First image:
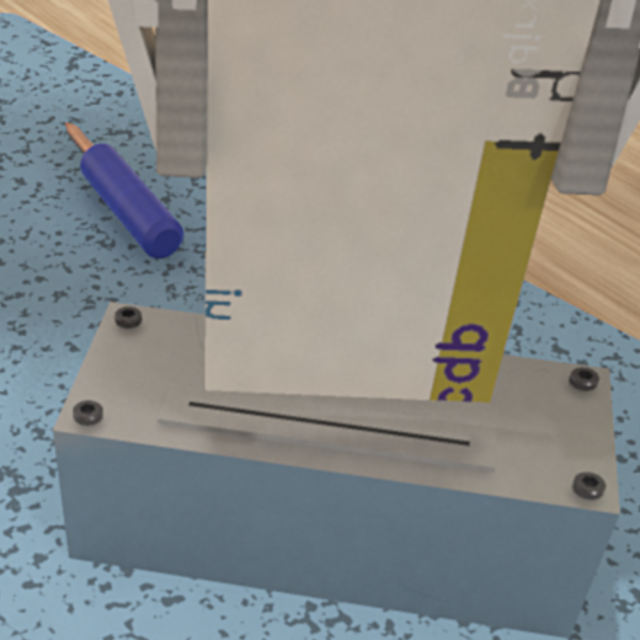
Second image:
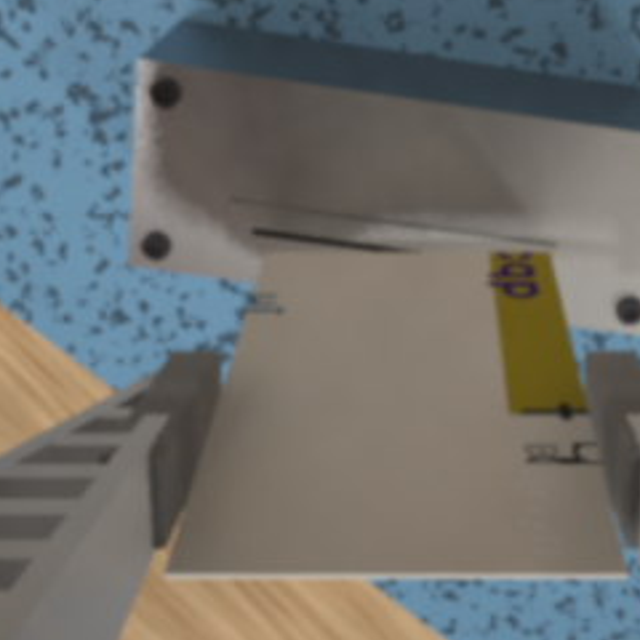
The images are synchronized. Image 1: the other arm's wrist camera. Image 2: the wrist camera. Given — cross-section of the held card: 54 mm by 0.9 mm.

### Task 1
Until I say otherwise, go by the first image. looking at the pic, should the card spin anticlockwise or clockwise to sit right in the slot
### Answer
clockwise
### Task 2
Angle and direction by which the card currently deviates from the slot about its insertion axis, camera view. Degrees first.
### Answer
9° counterclockwise
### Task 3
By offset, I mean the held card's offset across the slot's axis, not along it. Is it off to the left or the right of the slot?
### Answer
right
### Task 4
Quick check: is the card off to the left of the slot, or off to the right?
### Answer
It's off to the right.
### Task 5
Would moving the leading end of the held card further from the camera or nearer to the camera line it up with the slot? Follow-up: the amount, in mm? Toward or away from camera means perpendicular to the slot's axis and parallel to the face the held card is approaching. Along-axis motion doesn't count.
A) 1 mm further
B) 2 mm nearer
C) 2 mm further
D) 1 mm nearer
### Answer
B
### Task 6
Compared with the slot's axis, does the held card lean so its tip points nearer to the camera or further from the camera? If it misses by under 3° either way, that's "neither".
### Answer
neither
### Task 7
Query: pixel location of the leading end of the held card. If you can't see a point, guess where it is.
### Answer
(347, 395)
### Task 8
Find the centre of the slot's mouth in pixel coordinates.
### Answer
(327, 423)
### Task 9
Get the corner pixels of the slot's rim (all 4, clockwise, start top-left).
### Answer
(193, 401), (465, 440), (465, 445), (192, 406)
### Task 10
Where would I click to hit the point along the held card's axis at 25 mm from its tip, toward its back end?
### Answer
(362, 287)
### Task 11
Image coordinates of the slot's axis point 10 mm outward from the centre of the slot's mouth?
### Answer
(332, 383)
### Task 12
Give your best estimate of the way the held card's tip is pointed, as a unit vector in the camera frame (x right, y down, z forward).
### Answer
[-0.03, 0.66, 0.75]
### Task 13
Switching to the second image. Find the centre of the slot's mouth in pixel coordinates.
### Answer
(391, 250)
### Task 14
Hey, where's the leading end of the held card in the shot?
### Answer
(407, 253)
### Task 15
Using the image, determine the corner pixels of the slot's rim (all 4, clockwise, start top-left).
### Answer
(257, 228), (524, 265), (523, 272), (256, 235)
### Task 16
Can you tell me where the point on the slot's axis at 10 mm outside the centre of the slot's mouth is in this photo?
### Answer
(389, 272)
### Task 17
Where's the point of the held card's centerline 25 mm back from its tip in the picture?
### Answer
(405, 318)
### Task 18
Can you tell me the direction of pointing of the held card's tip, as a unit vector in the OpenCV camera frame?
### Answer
[0.00, -0.40, 0.92]
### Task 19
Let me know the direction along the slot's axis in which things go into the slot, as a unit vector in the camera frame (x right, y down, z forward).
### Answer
[0.00, -0.37, 0.93]
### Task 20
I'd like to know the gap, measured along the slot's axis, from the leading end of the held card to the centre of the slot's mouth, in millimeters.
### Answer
6 mm
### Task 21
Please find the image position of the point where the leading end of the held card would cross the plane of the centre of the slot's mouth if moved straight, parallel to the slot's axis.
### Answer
(408, 242)
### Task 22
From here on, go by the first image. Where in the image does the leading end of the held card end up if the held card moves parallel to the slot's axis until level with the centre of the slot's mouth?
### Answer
(344, 417)
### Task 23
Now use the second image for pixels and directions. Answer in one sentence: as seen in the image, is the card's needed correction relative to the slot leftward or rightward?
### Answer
Its needed correction is leftward.
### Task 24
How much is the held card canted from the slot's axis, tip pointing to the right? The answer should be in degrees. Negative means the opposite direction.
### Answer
0
